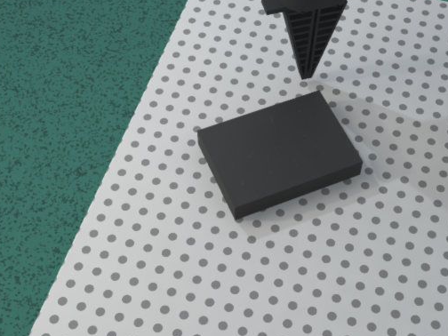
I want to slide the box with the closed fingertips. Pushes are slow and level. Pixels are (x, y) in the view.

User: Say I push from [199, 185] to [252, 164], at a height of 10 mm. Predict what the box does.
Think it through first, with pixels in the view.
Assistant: In the view, it goes mostly right.
The center of mass is at [278, 152].
The push's line passes through the center of mass.
Pushing right, through the center of mass, slides it with almost no turn.
Answer: It slides along with almost no turn.
